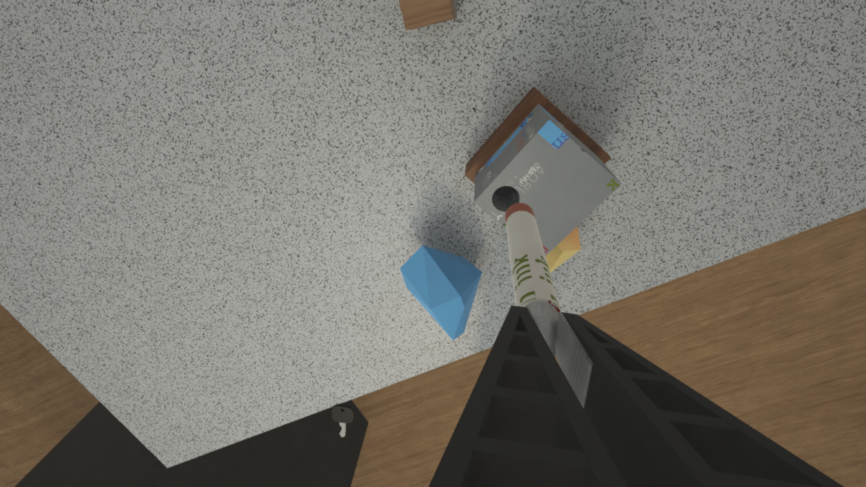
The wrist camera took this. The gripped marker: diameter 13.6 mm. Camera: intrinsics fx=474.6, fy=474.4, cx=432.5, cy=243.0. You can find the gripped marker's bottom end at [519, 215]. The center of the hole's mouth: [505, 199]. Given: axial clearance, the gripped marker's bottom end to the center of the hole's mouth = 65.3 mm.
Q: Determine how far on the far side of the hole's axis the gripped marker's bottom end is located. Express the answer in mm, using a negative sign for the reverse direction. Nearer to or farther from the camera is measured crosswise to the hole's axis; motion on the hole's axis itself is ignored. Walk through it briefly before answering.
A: Leading end at [519, 215], hole at [505, 199]
Gap along the axis ≈ 65.3 mm
Pushed straight in, it lands at [511, 174]
Its miss has a component of 22.7 px nearer to the camera
Scale that way ≈ 1.57 px/mm
Offset = 22.7 / 1.57 = 14.5 mm
Answer: -14.5

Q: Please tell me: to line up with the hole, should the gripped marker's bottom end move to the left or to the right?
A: left
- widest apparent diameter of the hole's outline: 28 px
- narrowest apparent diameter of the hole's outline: 26 px
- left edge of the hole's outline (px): [492, 201]
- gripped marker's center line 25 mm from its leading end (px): [523, 237]
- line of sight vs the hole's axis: 20°
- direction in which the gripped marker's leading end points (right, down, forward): [0.09, -0.43, 0.90]
